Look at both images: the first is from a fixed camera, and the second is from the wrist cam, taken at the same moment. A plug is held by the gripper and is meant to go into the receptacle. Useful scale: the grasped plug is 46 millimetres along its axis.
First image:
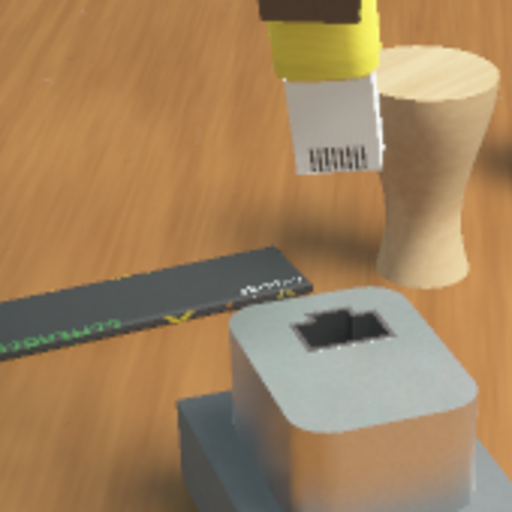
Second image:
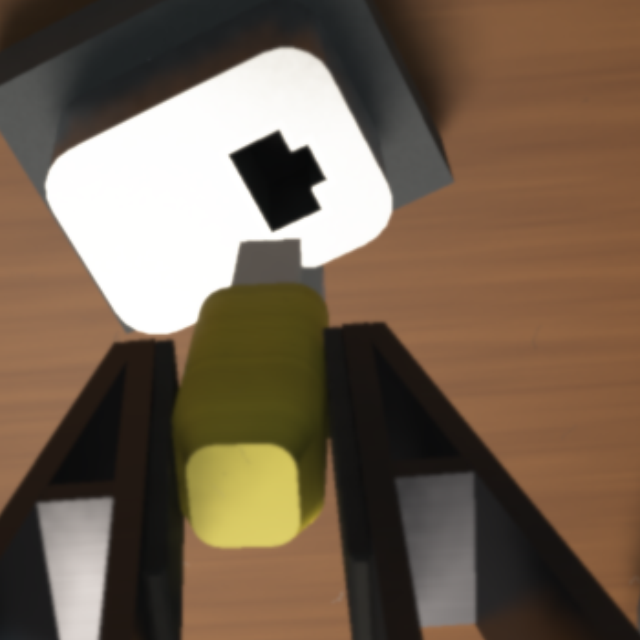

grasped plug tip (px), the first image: (341, 161)
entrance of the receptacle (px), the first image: (342, 330)
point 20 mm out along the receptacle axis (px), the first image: (341, 206)
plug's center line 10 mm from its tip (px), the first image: (332, 95)
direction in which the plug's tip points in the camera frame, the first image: [0.04, 0.77, 0.63]
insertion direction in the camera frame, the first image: [-0.06, 0.82, 0.56]
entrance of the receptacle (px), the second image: (275, 182)
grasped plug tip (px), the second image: (273, 288)
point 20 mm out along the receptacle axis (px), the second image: (281, 256)
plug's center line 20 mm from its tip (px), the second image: (262, 366)
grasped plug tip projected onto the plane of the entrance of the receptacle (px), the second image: (266, 183)
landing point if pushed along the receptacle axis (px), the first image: (342, 334)
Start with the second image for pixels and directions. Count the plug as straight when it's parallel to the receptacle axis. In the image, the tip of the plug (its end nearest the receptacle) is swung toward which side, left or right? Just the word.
right
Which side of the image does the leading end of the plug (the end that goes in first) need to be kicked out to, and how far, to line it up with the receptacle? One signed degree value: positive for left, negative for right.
5°
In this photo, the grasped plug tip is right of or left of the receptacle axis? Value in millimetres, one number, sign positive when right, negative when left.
-1
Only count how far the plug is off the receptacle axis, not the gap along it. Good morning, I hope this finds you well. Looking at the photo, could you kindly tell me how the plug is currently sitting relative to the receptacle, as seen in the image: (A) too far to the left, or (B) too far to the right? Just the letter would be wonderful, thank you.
A
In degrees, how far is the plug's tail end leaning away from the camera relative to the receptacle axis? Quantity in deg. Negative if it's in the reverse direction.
-6
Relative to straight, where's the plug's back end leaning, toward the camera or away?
It's leaning toward the camera.
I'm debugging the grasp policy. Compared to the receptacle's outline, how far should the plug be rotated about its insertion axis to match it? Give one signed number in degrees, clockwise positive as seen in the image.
-23°
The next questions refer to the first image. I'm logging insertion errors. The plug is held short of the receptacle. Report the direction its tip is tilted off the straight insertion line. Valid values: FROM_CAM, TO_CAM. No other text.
FROM_CAM
